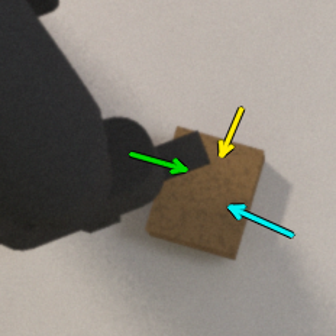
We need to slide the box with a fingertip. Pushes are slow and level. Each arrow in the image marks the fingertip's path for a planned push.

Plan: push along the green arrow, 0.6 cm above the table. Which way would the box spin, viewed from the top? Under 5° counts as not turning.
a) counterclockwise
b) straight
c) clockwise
c

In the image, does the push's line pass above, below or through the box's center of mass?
Above it

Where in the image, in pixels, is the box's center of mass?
(206, 193)

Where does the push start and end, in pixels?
From (131, 154) to (184, 169)
